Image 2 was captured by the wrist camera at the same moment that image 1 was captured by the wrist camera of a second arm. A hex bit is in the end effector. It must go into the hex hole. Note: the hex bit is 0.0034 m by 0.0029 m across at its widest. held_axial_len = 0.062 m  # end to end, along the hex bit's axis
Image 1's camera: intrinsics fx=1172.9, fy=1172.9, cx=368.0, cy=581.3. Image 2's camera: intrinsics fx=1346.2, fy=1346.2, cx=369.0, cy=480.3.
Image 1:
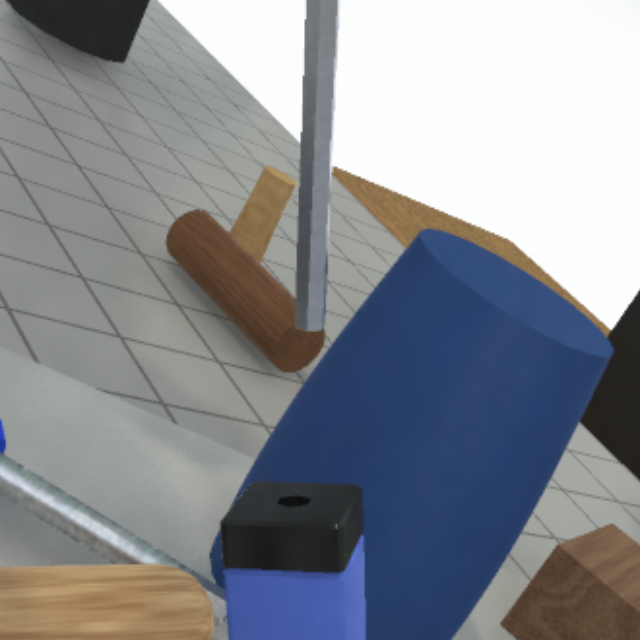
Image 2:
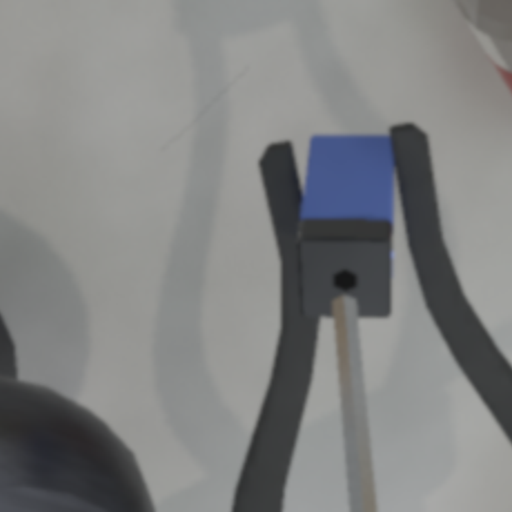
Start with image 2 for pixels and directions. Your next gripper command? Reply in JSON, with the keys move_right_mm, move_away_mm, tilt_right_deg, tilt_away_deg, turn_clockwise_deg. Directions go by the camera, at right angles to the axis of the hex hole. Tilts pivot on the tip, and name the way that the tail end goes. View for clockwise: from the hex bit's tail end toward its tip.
{"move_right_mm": -0.1, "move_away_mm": 7.7, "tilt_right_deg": -6, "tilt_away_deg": -5, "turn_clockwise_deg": 2}
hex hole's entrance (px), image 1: (293, 501)
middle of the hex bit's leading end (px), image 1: (309, 327)
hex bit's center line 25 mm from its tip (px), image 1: (320, 63)
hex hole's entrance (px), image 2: (345, 280)
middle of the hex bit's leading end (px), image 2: (344, 304)
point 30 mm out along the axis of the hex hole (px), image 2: (335, 426)
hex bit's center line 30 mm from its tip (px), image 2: (361, 488)
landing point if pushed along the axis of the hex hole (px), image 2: (349, 231)
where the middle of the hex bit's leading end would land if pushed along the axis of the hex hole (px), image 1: (315, 478)
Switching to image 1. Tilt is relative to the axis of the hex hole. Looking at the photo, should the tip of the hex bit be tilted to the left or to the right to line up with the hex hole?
To the right.
